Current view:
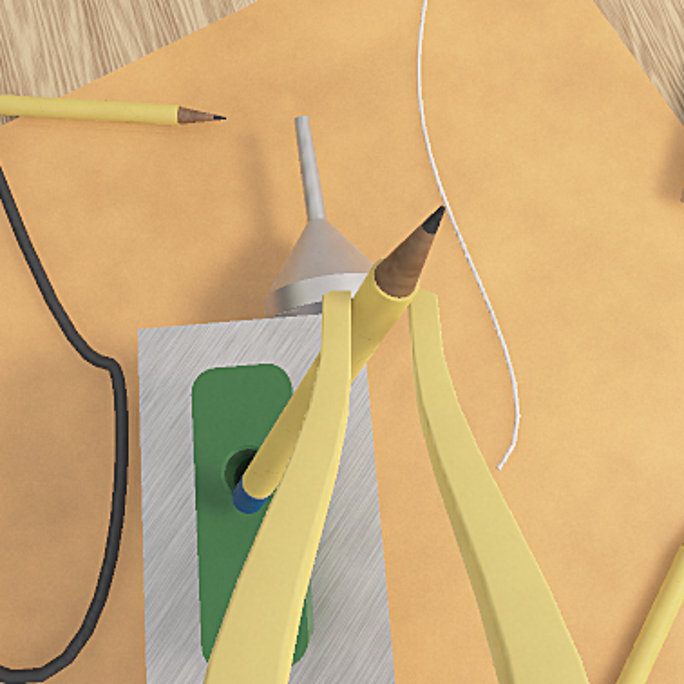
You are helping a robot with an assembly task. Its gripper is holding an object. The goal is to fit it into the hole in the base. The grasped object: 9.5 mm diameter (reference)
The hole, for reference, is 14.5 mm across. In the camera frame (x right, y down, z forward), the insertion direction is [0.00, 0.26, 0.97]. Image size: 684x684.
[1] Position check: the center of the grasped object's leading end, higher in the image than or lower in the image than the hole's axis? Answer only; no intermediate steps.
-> Lower

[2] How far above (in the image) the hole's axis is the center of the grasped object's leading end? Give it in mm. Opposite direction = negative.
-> -8.1

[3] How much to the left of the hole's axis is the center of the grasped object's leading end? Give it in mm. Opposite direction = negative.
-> -0.8

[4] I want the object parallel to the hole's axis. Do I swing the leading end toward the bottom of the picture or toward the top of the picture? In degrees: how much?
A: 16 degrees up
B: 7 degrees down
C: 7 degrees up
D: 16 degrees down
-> A

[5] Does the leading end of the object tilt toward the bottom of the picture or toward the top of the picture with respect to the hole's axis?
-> Down

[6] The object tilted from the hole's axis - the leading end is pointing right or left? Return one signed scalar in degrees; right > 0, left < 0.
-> -18

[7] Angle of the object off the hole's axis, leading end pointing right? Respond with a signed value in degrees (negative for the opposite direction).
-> -18
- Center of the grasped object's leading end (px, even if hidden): (247, 499)
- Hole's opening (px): (248, 472)
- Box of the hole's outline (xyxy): [224, 448, 272, 497]
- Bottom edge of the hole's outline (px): (247, 497)
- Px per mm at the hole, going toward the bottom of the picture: 3.4

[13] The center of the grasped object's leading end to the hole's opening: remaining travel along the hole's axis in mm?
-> Unclear from nearly end-on: roughly 0 to 20 mm. A look from the side would help.
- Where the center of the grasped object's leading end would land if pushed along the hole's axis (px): (250, 500)
